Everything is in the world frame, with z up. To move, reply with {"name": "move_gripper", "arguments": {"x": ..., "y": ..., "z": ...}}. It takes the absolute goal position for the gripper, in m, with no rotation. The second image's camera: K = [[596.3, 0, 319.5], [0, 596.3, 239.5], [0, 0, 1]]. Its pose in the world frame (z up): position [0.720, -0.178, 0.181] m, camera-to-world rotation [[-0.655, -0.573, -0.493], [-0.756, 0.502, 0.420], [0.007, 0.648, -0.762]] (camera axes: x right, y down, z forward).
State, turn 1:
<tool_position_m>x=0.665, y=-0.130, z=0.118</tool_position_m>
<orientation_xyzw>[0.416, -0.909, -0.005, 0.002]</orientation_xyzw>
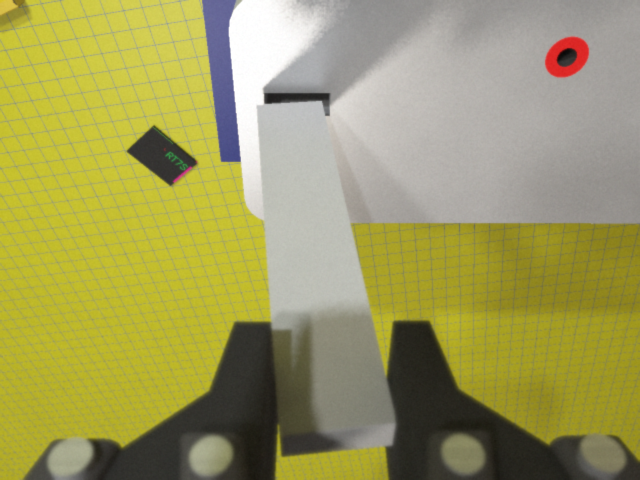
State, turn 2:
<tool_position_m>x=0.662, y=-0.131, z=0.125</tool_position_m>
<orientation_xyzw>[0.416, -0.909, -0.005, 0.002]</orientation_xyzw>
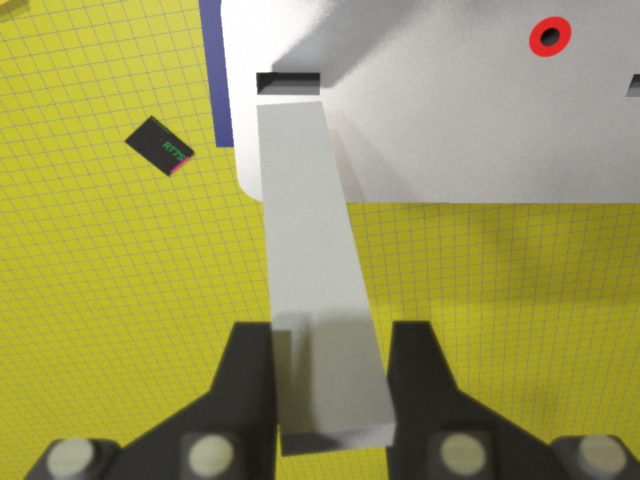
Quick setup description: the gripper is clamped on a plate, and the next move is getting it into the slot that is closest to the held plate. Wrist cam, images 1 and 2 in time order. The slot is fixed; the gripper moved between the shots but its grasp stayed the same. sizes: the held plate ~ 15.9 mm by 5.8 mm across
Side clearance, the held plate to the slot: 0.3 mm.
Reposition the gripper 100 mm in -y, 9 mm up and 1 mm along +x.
{"name": "move_gripper", "arguments": {"x": 0.663, "y": -0.231, "z": 0.134}}
